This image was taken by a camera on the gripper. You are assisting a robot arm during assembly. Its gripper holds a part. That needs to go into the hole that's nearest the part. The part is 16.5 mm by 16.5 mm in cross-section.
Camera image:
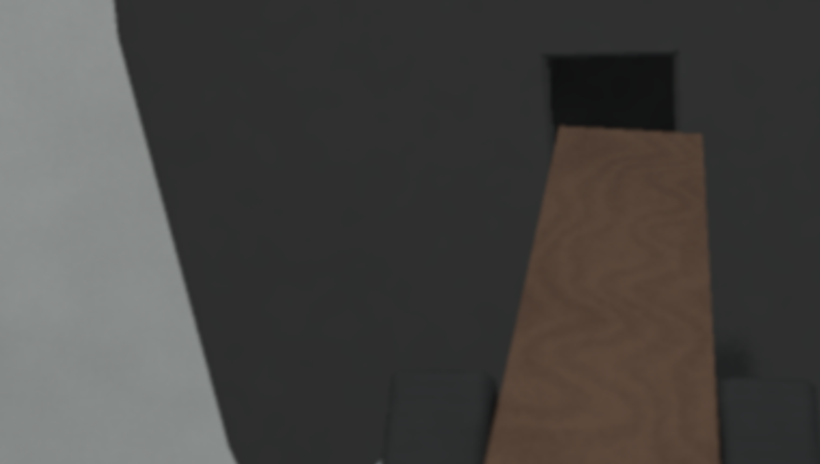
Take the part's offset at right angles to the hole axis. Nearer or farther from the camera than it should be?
nearer
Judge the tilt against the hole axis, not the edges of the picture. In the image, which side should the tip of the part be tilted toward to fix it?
Left
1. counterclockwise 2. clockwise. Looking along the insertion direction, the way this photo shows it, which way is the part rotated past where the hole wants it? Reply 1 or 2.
2
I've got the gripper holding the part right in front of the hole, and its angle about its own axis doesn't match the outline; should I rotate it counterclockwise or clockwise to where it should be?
Rotate it 4.0° counterclockwise.
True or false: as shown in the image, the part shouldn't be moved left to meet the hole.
False
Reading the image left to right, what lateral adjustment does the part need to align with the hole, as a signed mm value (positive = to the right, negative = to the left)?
-2.0 mm
